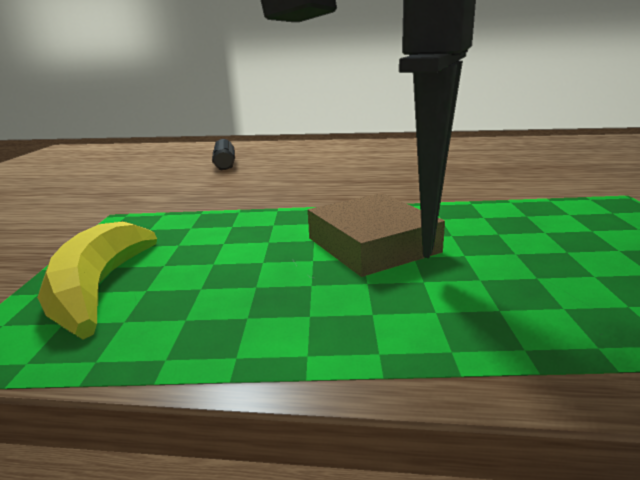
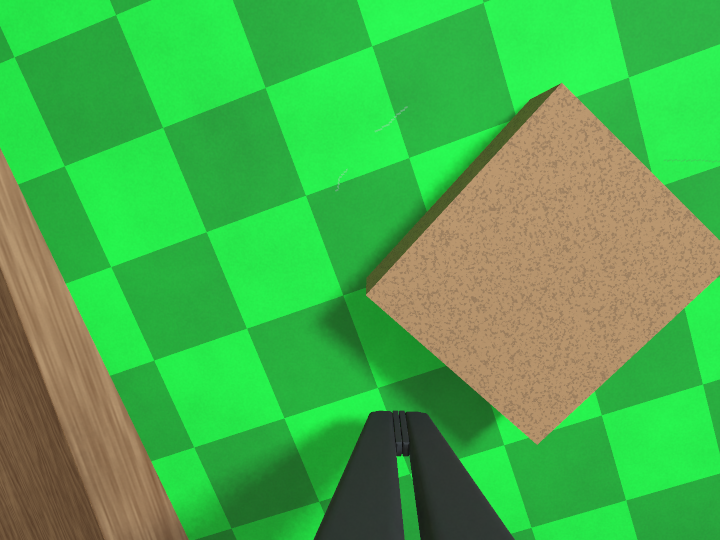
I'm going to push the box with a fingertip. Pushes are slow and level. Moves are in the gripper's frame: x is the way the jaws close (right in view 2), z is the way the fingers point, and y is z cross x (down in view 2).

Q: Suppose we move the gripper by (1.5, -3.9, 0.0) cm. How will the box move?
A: It slides, and turns clockwise by about 10° (seen from above).

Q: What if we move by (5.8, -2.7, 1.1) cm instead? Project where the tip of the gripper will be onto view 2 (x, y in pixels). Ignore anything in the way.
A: (577, 328)

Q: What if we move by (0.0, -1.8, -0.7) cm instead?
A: (400, 372)
